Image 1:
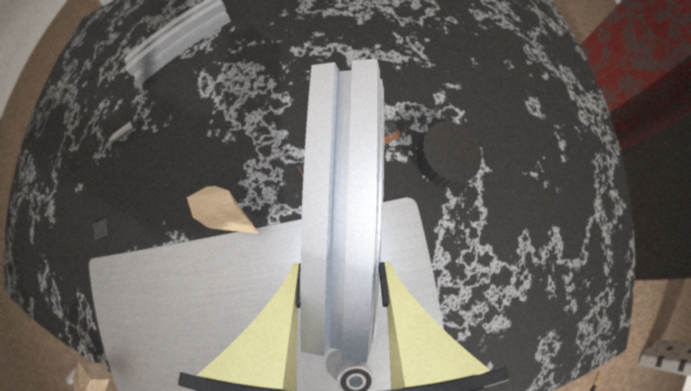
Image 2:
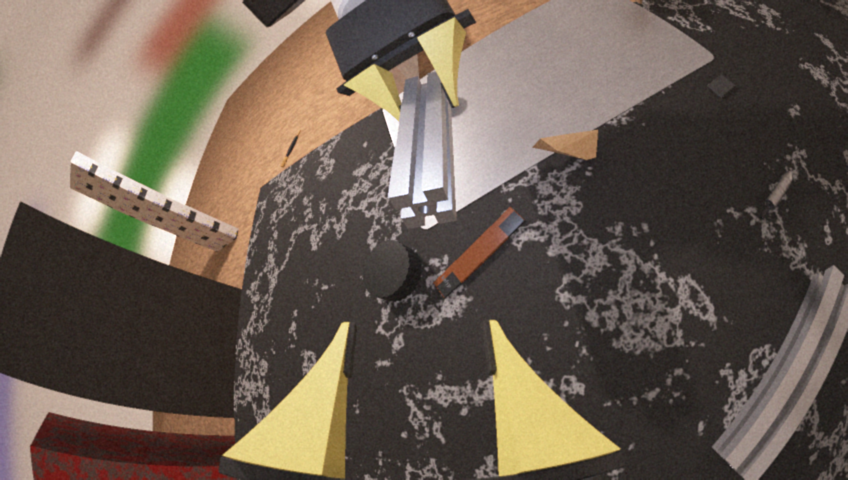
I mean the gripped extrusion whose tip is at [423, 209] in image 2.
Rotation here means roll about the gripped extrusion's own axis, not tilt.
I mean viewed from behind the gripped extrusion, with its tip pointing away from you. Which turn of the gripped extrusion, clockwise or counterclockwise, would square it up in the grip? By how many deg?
14° clockwise
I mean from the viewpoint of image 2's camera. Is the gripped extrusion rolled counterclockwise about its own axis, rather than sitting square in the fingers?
no
